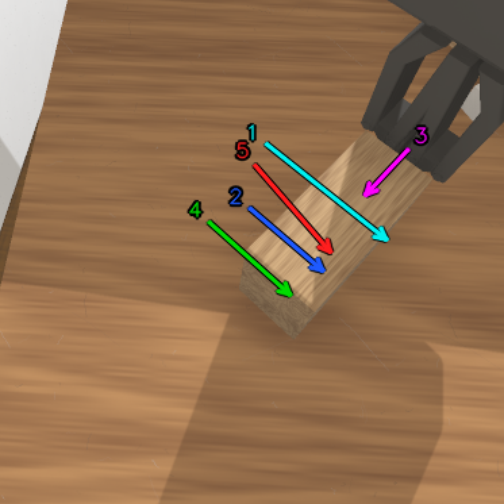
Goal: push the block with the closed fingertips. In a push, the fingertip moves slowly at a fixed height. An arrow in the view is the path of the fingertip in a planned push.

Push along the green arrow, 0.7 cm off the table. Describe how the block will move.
It slides, and turns counterclockwise by about 50° (seen from above).
